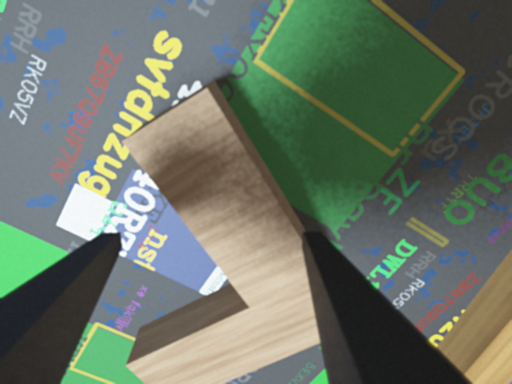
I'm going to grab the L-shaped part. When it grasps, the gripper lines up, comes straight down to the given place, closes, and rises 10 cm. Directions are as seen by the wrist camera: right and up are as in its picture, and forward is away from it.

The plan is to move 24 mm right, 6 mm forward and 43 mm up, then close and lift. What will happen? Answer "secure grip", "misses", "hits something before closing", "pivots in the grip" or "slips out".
hits something before closing

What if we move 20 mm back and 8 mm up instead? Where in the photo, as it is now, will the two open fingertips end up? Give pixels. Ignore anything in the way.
(85, 212) and (314, 211)

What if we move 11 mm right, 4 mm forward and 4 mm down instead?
(166, 252) and (338, 251)

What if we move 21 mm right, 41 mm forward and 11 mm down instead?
(217, 253) and (342, 252)
